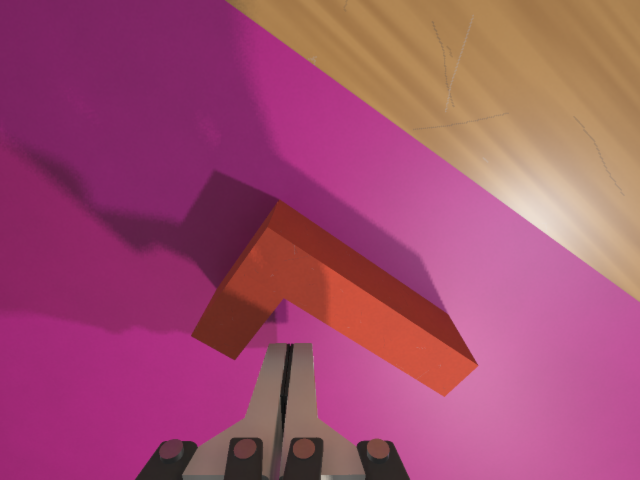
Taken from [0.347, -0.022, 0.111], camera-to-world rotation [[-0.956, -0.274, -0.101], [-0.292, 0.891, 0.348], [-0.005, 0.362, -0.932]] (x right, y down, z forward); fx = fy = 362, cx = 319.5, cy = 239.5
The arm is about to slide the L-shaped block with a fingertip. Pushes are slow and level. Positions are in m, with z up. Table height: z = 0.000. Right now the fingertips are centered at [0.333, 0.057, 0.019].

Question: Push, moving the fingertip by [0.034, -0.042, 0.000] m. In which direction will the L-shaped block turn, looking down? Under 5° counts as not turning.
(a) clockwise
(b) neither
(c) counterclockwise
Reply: a
